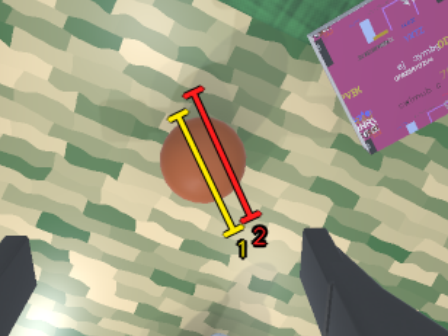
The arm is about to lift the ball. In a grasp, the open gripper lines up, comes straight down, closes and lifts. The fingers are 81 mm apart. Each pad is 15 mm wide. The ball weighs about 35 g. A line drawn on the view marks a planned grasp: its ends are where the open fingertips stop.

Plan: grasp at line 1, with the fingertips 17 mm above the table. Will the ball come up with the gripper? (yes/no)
yes
